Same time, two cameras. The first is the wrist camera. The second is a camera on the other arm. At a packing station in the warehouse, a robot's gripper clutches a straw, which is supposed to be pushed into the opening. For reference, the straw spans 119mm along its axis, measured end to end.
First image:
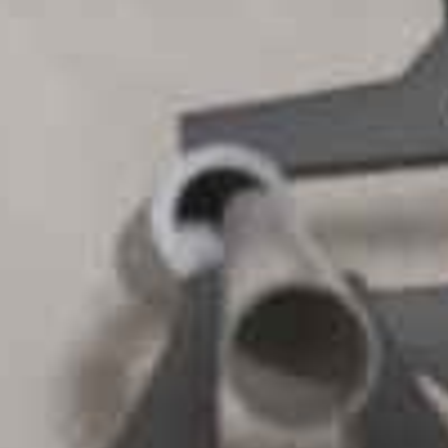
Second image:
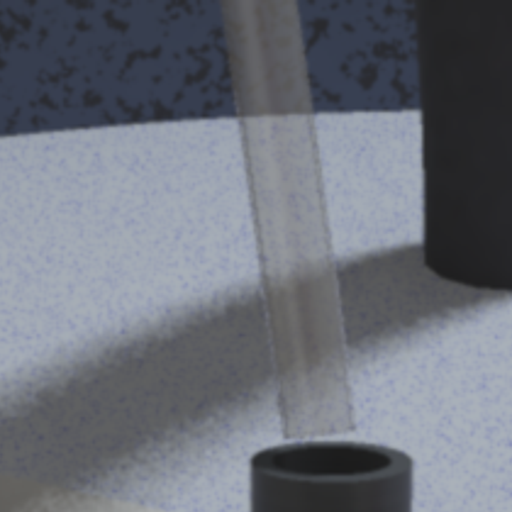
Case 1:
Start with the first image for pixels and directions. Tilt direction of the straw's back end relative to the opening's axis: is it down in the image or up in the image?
down

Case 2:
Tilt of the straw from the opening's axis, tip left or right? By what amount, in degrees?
right, 8°

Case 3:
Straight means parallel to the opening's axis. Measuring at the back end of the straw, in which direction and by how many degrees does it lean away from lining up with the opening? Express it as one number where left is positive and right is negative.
+8°

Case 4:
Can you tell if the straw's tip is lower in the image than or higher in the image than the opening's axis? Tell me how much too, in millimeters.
lower, 1 mm

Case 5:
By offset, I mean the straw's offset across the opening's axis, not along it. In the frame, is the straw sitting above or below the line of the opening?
Below

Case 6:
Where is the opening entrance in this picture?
[224, 217]

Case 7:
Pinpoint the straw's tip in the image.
[255, 222]

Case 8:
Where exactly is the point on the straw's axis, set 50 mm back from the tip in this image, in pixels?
[265, 252]

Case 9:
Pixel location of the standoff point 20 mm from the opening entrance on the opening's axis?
[253, 196]

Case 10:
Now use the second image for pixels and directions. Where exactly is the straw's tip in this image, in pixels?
[320, 433]

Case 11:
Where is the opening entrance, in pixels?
[331, 459]

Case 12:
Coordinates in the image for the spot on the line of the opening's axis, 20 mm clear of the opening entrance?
[332, 253]

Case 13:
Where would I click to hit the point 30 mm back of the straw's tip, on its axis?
[275, 119]

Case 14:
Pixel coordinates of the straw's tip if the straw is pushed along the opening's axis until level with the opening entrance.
[319, 467]

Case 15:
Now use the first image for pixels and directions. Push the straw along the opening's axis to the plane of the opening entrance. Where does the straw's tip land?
[250, 225]
